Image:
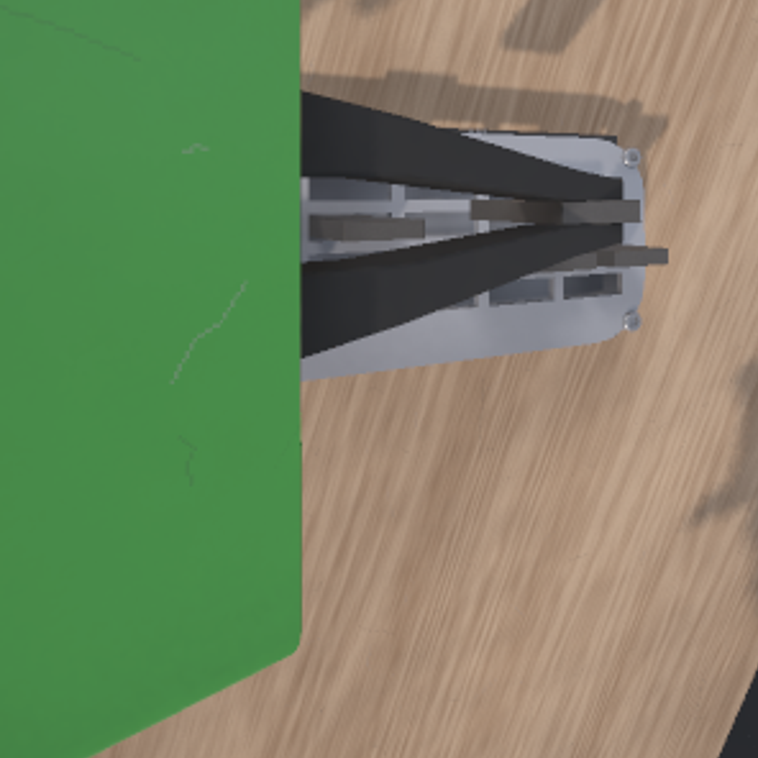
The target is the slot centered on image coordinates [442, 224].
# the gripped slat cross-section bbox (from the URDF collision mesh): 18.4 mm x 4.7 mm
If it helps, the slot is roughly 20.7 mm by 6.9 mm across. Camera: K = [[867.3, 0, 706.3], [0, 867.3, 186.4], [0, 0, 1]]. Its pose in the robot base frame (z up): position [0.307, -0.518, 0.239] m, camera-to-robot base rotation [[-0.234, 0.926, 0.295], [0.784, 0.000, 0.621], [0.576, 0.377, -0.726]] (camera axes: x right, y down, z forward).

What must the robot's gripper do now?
Shift the gripped slat 4.7 mm down in the image and 0.9 mm closer to the camera. Then push it straight in.
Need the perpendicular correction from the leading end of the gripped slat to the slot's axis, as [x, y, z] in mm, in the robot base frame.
[4.3, -1.2, 1.8]
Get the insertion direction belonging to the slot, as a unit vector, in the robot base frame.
[0.38, 0.00, -0.92]
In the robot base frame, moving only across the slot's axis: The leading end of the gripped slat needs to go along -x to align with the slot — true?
No
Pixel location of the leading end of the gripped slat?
(506, 209)
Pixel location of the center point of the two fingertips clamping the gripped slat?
(598, 210)
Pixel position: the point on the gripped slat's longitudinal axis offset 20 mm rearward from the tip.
(546, 210)
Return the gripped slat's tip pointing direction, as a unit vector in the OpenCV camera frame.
[-0.62, 0.01, 0.78]
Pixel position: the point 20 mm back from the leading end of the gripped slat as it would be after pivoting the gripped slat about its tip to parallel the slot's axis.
(546, 210)
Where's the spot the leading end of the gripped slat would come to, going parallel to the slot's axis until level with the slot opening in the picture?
(446, 207)
